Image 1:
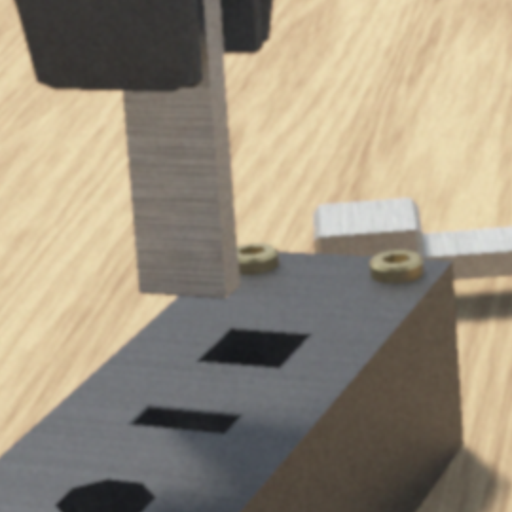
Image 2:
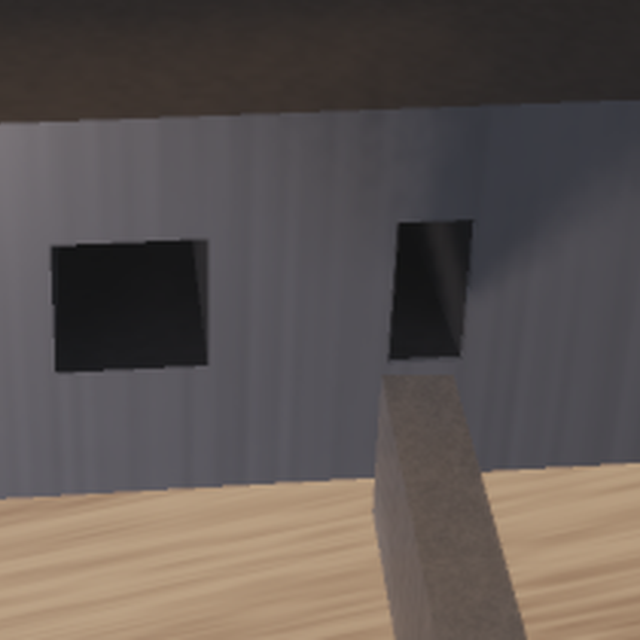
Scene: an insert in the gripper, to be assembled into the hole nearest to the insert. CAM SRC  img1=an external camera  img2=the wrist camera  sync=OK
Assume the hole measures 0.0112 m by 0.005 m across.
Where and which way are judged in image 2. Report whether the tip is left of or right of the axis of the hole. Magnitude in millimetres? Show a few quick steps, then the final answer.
Tip at x=411, y=442, hole at x=431, y=293
Gap along the axis ≈ 13.2 mm
Pushed straight in, it lands at x=365, y=296
Its miss has a component of 62.7 px left
Scale that way ≈ 14.9 px/mm
Offset = 62.7 / 14.9 = 4.2 mm
Answer: 4.2 mm left

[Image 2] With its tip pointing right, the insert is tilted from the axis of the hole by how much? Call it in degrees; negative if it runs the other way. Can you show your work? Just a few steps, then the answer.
Tip at x=411, y=442
10 mm back along its center line: x=443, y=588
If it were straight, that would be at x=456, y=587
The difference has a component of 12.0 px left
At about 19.62 px/mm, that's 12.0 / 19.62 = 0.6 mm
Its tail end leans asin(0.6 / 10) = 3° that way, so its tip points right
Answer: 3
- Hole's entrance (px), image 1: x=185, y=419
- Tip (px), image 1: x=189, y=291
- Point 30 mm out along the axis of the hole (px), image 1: x=157, y=156
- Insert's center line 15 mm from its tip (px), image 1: x=179, y=157
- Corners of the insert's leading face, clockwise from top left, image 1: x=139, y=294, x=154, y=283, x=240, y=288, x=226, y=299
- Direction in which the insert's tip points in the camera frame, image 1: [0.08, 0.96, 0.26]
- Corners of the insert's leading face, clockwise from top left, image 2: x=380, y=371, x=452, y=371, x=439, y=508, x=371, y=509
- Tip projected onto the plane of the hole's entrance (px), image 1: x=201, y=402
